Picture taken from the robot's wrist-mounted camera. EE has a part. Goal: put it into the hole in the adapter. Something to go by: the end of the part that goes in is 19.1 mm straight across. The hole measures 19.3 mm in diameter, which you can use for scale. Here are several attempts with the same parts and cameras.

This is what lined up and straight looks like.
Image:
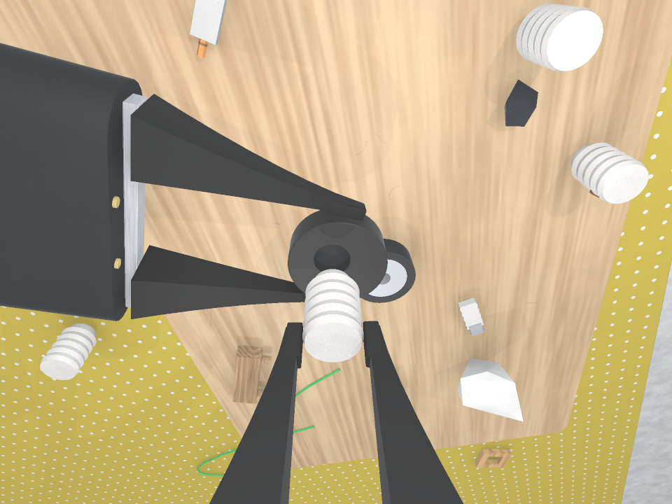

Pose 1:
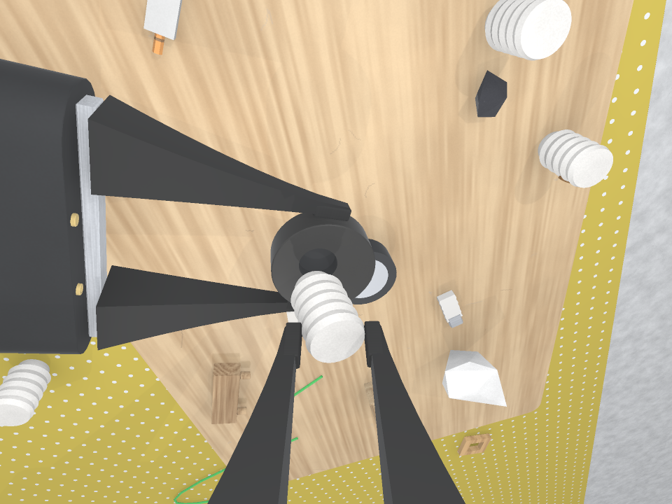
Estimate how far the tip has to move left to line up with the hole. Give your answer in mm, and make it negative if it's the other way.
-4.3

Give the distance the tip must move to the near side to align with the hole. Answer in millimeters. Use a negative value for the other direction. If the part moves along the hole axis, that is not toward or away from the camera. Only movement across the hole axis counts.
4.0

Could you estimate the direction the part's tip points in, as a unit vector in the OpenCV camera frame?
[-0.31, -0.53, 0.79]

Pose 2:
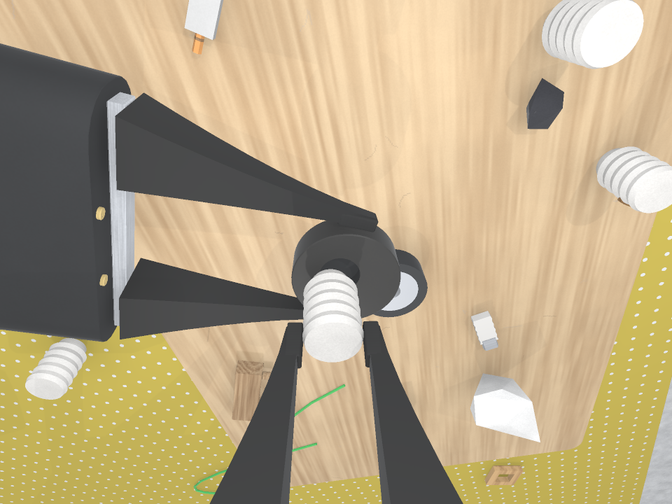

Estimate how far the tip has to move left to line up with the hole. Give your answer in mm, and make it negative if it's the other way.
-4.8

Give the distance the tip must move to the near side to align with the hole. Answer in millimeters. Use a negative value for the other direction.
4.4

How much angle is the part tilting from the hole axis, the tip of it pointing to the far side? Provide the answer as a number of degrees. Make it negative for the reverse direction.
0

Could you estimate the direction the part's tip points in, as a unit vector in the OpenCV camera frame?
[-0.05, -0.56, 0.82]

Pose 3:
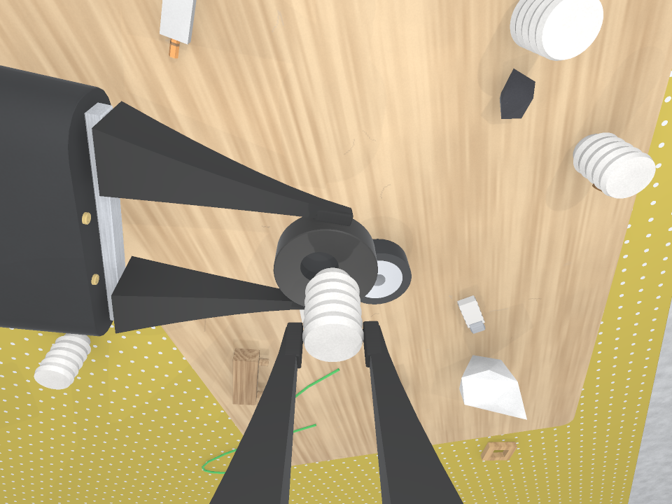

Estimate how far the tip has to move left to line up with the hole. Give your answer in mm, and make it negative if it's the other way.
6.3

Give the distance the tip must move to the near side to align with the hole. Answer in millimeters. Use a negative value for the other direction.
0.5

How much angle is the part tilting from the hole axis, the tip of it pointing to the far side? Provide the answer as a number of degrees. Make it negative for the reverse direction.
0

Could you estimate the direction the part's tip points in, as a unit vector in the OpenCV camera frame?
[-0.02, -0.60, 0.80]

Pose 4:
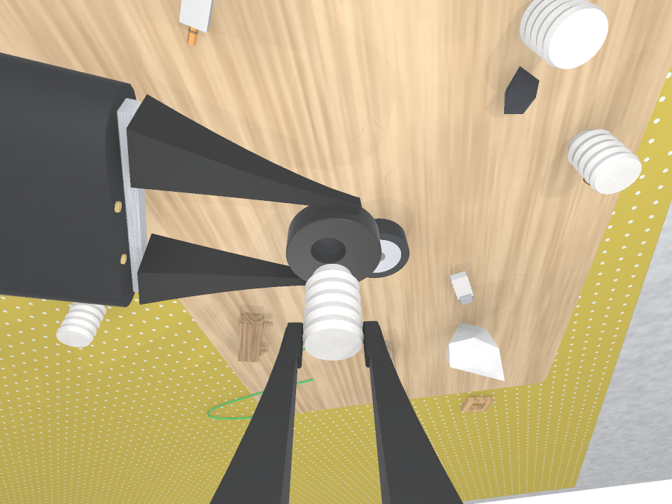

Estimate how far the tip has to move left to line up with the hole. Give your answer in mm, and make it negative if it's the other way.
1.9

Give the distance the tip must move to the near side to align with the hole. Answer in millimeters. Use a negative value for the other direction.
-10.3

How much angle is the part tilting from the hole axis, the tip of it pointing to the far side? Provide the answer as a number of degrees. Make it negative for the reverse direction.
0

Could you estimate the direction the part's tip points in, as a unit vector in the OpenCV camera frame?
[-0.02, -0.69, 0.72]

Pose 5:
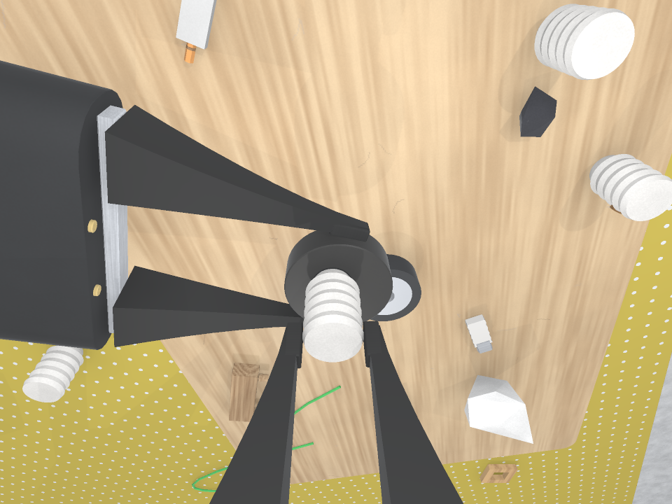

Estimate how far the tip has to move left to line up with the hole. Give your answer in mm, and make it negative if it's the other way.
0.0

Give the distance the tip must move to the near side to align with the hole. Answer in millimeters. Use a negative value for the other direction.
0.0

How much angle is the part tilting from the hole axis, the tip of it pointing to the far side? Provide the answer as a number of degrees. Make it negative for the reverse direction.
0

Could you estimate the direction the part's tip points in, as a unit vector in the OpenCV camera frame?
[-0.02, -0.57, 0.82]

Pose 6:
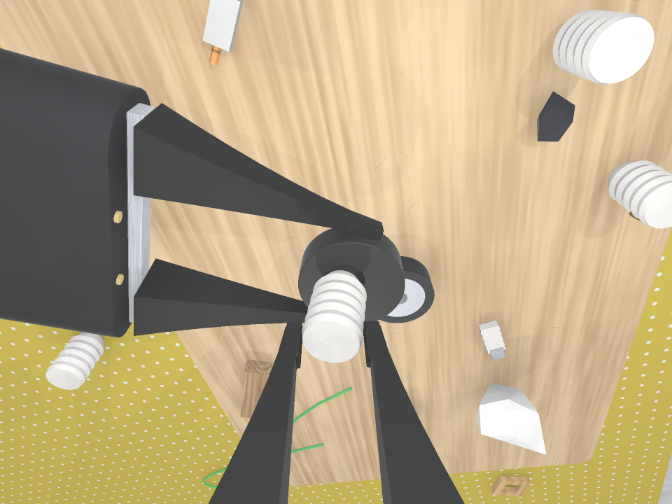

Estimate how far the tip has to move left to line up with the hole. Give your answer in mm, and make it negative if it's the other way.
-1.8

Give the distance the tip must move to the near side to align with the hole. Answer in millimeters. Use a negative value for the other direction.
-0.1

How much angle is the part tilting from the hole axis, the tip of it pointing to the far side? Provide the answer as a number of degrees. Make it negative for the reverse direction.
1

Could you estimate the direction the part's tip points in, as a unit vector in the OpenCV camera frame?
[0.13, -0.54, 0.83]

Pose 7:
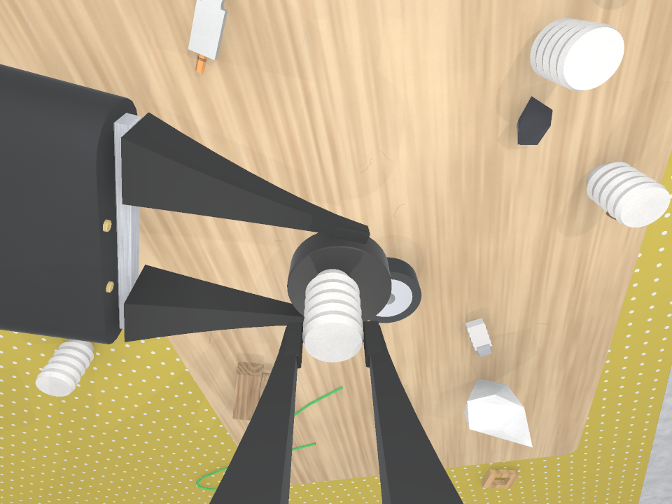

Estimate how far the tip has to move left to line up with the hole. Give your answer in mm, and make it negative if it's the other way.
-0.5

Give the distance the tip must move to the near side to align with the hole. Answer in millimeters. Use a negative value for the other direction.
-4.6

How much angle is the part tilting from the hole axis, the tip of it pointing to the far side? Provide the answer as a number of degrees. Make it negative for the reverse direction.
0

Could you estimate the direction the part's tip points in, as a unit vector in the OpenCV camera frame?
[-0.02, -0.57, 0.82]
